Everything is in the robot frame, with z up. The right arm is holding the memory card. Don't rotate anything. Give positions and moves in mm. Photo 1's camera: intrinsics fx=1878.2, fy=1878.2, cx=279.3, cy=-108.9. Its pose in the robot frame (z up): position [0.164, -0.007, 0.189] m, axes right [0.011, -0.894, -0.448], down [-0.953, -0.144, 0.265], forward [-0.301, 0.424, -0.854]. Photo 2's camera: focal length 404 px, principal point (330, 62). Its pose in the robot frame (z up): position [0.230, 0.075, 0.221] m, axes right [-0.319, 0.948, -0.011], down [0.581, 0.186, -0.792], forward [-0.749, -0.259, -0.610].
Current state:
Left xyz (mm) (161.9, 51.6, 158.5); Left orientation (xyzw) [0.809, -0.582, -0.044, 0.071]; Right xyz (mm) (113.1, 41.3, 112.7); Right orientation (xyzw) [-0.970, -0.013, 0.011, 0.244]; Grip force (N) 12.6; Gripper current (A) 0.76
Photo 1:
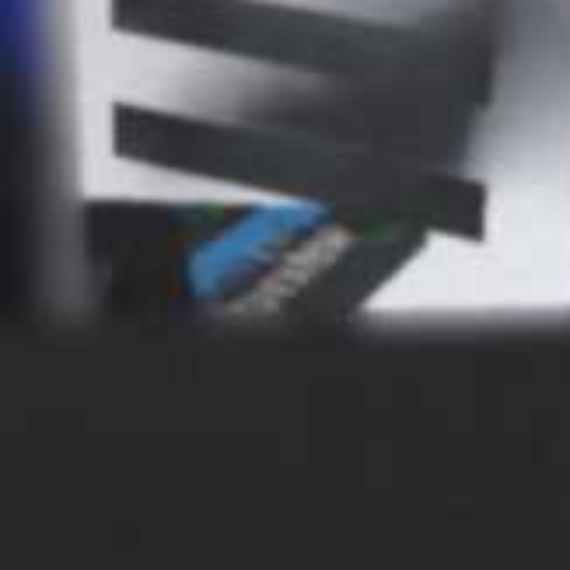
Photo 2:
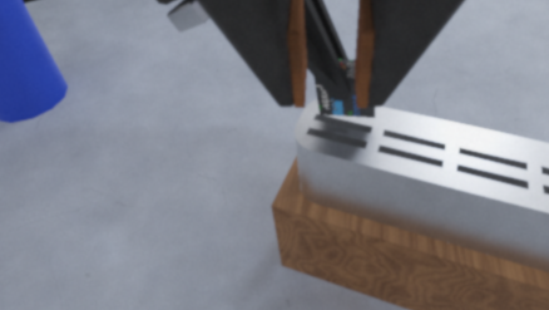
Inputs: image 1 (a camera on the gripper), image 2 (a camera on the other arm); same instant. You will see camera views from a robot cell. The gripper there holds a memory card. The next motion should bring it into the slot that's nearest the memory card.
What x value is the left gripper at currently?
161.9
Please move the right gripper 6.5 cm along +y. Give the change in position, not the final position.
(0.0, 65.0, 0.0)
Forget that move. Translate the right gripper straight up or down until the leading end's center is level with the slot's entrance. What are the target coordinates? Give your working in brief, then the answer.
Now at (113.1, 41.3, 112.7)
Move by (0.0, 0.0, -3.4)
x: 113.1 + 0.0 = 113.1
y: 41.3 + 0.0 = 41.3
z: 112.7 - 3.4 = 109.3
So: (113.1, 41.3, 109.3)
